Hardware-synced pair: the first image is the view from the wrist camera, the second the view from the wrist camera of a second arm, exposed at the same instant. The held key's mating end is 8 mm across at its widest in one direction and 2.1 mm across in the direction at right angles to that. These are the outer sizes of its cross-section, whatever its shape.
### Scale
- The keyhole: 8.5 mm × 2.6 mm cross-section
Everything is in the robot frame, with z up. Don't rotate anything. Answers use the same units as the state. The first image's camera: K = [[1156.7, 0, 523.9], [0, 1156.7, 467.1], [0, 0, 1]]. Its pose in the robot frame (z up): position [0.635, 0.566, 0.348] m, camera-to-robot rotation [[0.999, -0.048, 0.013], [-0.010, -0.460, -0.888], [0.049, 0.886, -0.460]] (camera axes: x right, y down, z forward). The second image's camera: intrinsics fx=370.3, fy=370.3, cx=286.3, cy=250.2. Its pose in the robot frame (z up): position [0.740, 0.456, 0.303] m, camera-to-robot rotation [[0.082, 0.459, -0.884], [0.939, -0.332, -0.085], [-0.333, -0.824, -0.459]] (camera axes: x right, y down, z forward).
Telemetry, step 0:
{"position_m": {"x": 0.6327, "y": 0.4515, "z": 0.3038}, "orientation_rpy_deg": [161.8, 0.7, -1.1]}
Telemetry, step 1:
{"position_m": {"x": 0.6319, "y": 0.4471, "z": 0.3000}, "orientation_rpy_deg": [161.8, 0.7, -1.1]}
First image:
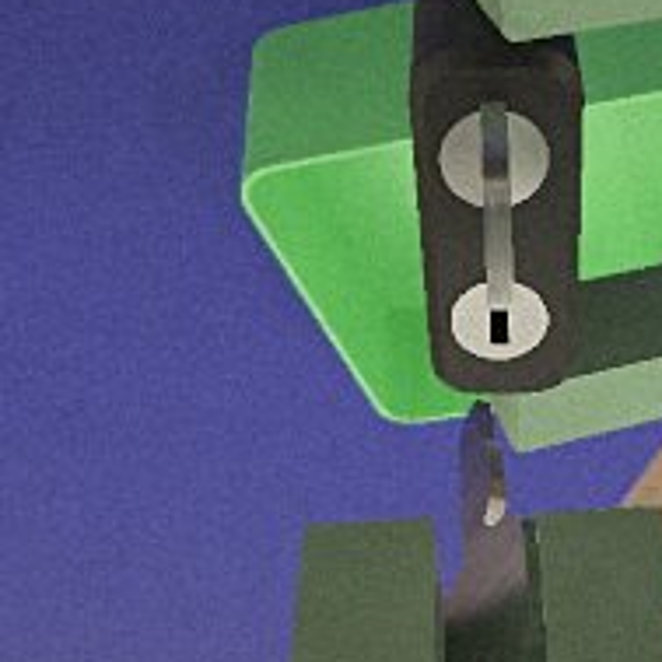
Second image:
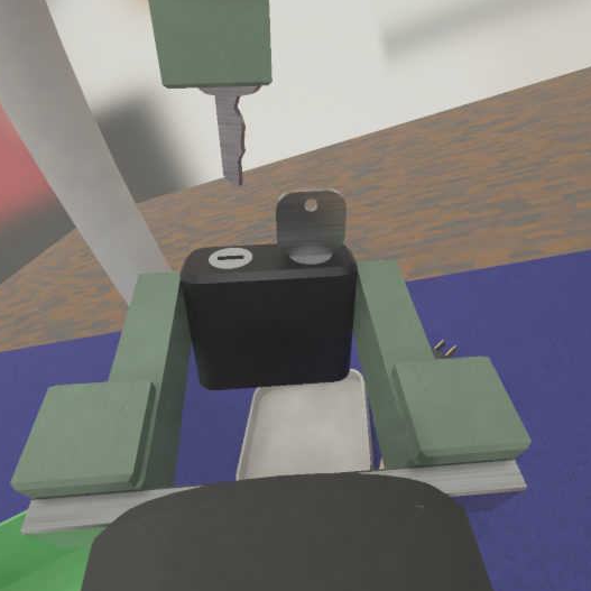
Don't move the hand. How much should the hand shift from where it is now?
{"x": 0.0000, "y": 0.0000, "z": 0.0000}
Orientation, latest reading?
[161.8, 0.7, -1.1]
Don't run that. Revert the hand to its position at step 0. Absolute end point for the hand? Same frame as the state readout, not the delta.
{"x": 0.6327, "y": 0.4515, "z": 0.3038}
